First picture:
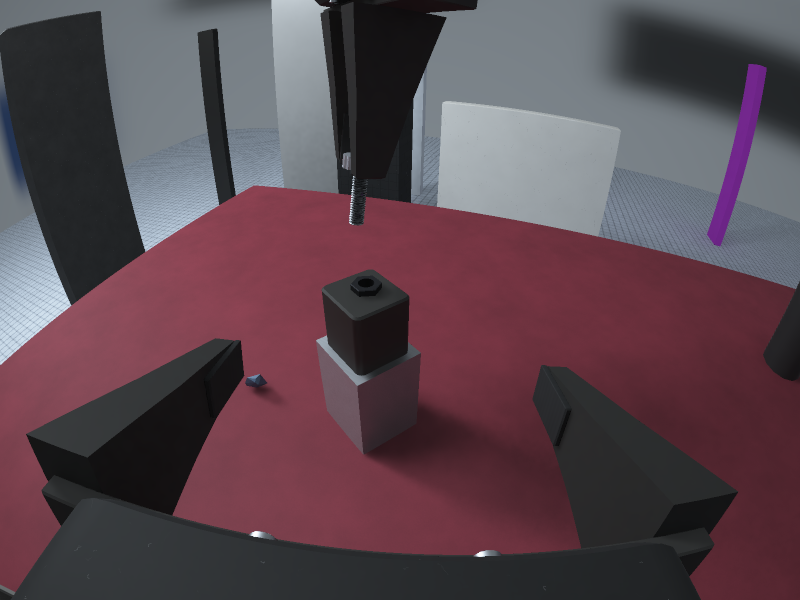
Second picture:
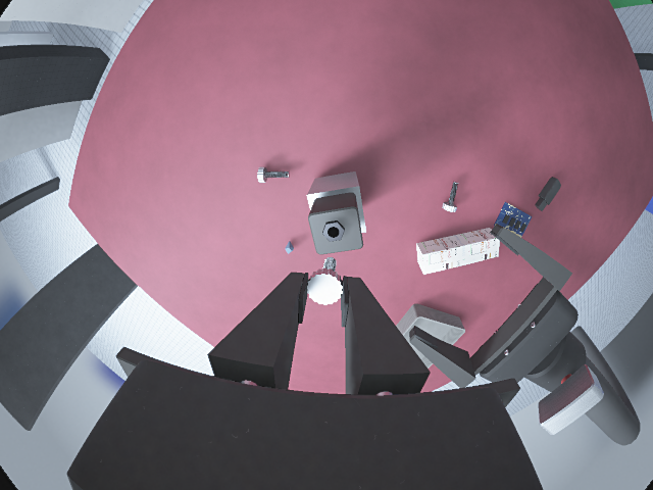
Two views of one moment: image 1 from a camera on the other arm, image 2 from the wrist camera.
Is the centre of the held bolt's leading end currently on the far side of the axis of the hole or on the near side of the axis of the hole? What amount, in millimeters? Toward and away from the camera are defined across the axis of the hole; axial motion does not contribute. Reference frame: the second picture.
4.1 mm to the far side

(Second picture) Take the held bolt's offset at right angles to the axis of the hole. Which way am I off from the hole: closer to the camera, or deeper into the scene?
Deeper into the scene.

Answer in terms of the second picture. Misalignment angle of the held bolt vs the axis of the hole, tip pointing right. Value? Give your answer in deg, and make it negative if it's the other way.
+3

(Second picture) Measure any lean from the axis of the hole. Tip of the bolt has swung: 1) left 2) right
2
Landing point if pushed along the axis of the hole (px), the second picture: [332, 237]
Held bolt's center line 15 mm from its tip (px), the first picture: [358, 195]
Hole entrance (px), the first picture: [366, 282]

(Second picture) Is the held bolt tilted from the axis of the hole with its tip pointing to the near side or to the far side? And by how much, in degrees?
8 deg to the far side

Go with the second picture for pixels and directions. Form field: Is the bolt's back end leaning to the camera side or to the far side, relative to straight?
The back end leans 8° to the camera side.
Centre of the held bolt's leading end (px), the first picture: [356, 223]
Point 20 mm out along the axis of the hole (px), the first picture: [364, 251]
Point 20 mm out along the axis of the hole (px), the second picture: [332, 244]
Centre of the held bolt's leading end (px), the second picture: [330, 262]
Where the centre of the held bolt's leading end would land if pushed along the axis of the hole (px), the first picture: [359, 284]
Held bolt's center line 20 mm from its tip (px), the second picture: [327, 275]
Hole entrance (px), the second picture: [333, 232]

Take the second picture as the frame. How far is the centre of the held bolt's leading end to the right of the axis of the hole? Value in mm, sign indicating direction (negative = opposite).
-0.2

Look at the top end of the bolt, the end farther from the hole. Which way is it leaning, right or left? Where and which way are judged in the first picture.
Right
